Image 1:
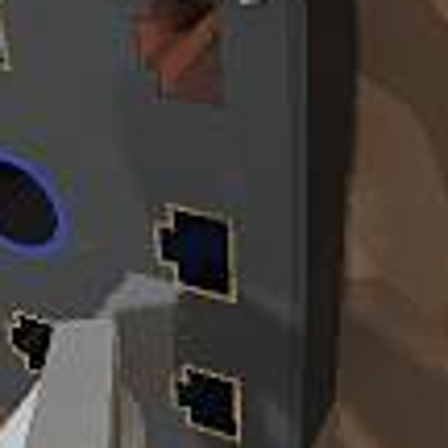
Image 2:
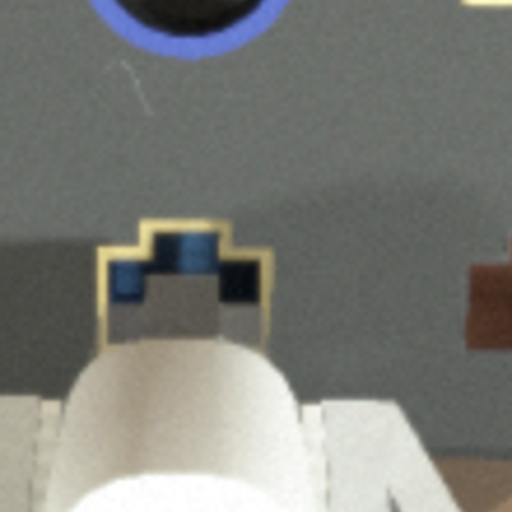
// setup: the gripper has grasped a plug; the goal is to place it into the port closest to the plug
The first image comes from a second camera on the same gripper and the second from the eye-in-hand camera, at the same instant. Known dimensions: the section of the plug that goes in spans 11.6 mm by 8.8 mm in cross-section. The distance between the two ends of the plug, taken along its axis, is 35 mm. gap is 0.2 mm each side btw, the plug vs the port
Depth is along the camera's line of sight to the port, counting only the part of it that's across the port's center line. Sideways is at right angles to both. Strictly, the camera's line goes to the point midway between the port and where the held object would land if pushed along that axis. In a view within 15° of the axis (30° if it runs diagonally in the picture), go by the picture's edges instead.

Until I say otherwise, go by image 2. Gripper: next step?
It's lined up and straight, so slide it straight in.
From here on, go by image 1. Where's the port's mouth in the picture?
(202, 253)
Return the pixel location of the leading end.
(162, 315)
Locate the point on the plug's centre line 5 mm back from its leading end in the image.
(142, 344)
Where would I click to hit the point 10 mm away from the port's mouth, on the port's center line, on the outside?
(166, 306)
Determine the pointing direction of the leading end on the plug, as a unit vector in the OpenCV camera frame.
[0.48, -0.51, 0.71]
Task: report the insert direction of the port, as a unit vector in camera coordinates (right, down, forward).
[0.49, -0.52, 0.70]
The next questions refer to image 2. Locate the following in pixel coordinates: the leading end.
(181, 349)
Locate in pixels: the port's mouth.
(184, 302)
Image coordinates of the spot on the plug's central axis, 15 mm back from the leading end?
(180, 425)
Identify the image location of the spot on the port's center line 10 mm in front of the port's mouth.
(183, 341)
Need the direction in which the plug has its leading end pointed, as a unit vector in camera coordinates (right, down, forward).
[0.00, -0.07, 1.00]
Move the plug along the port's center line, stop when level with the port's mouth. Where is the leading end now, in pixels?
(183, 304)
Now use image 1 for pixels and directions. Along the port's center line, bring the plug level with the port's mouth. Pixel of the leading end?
(203, 254)
